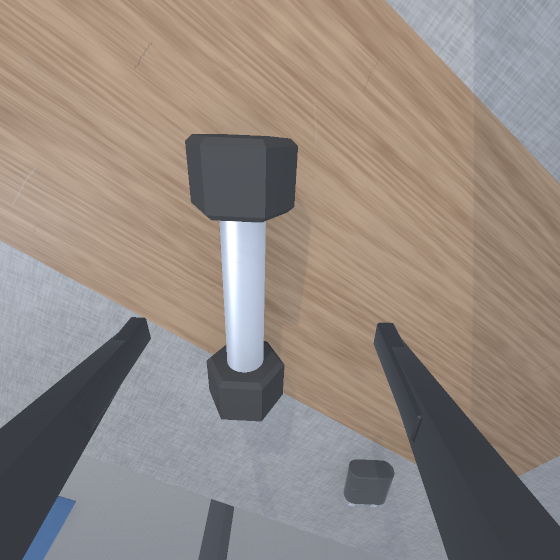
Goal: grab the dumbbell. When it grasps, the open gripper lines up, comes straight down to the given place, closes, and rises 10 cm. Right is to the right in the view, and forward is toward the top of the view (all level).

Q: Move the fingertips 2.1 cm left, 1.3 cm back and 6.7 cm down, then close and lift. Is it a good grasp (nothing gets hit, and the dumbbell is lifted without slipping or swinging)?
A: Yes.
